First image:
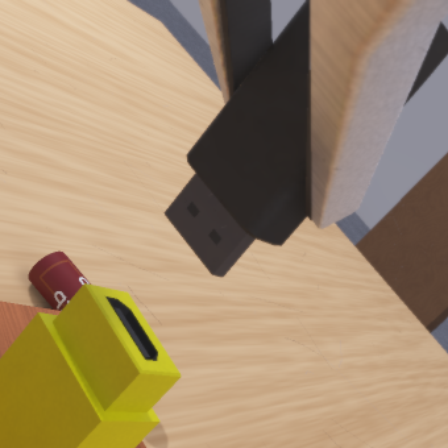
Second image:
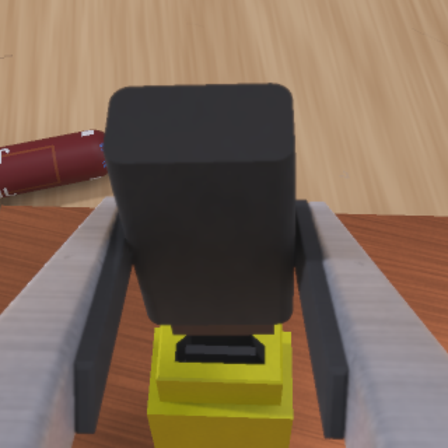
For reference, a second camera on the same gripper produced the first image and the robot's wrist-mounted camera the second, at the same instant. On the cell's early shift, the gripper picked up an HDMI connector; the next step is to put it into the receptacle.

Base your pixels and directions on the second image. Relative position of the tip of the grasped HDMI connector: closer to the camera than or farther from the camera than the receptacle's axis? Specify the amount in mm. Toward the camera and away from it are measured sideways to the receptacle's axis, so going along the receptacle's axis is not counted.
Closer, 3.7 mm
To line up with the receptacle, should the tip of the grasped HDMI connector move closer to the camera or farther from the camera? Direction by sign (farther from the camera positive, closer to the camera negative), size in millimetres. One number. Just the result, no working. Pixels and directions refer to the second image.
3.7
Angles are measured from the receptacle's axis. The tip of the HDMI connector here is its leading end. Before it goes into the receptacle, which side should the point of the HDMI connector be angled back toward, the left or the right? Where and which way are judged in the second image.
It should be angled back toward the left.
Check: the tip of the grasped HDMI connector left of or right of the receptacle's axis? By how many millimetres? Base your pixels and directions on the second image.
Right, 0.7 mm
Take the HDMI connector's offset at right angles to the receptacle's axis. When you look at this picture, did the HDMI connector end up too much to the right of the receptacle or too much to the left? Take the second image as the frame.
right
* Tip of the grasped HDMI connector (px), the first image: [195, 247]
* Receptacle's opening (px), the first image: [134, 328]
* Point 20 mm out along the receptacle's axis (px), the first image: [209, 244]
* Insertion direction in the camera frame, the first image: [-0.68, 0.64, 0.36]
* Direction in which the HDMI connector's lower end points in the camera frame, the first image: [-0.65, 0.67, 0.35]
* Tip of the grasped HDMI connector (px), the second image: [223, 319]
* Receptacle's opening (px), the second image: [220, 348]
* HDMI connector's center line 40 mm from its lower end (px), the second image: [203, 157]
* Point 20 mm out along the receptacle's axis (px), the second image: [218, 292]
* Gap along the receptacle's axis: 19.3 mm
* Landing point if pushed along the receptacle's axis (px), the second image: [225, 371]
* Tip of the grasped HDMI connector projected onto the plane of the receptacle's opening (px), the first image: [121, 330]
